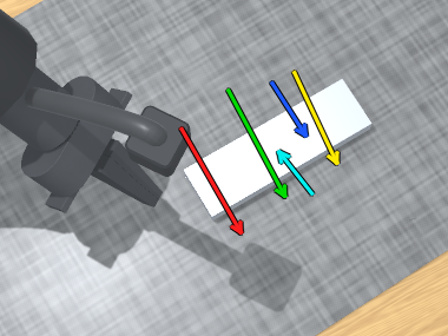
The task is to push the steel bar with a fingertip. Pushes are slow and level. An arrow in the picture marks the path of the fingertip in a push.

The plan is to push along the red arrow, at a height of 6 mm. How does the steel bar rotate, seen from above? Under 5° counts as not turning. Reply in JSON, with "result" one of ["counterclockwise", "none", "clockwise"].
{"result": "counterclockwise"}
